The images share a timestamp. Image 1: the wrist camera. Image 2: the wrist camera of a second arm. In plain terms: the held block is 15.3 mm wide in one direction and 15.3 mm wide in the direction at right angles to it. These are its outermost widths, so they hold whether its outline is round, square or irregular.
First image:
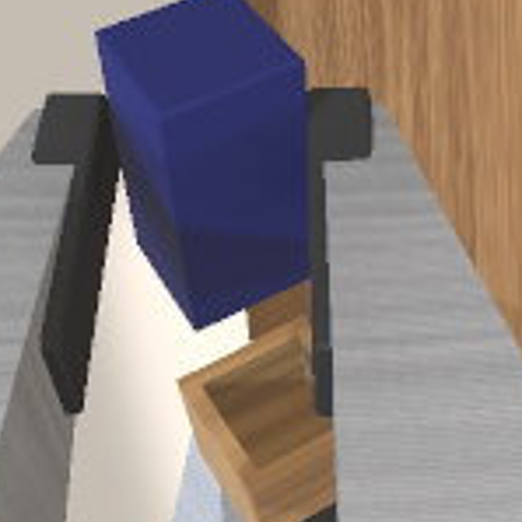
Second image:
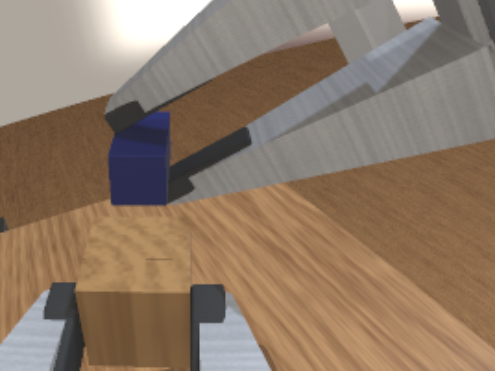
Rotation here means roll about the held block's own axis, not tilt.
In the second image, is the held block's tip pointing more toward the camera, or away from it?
Toward
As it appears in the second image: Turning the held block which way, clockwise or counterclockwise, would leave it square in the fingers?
Counterclockwise
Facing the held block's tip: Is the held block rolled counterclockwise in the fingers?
No
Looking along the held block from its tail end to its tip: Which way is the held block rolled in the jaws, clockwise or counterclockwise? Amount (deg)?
Counterclockwise, 31°
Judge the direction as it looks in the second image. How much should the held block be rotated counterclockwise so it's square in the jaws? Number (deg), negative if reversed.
31
